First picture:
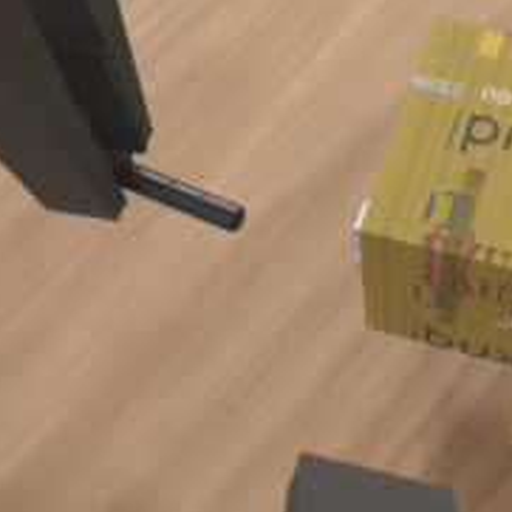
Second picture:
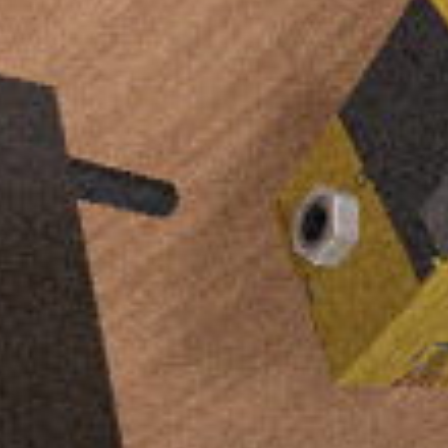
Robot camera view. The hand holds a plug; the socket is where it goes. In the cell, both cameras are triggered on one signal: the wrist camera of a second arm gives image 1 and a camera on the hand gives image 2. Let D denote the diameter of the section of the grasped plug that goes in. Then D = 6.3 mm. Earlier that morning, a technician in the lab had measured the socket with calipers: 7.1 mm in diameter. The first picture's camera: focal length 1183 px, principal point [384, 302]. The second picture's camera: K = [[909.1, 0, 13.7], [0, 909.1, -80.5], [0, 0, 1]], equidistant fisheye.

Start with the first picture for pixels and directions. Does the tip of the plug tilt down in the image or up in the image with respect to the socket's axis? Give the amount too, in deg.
Down, 8°
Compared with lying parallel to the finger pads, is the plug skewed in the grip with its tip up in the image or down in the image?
Down
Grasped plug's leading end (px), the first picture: [241, 221]
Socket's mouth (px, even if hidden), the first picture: [359, 229]
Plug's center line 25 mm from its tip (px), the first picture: [140, 180]
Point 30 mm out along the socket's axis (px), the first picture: [230, 196]
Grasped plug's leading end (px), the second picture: [170, 201]
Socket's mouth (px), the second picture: [314, 223]
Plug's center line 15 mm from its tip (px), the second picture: [94, 183]
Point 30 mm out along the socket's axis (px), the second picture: [165, 195]
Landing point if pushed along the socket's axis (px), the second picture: [298, 225]
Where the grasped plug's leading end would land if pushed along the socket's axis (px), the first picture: [355, 250]
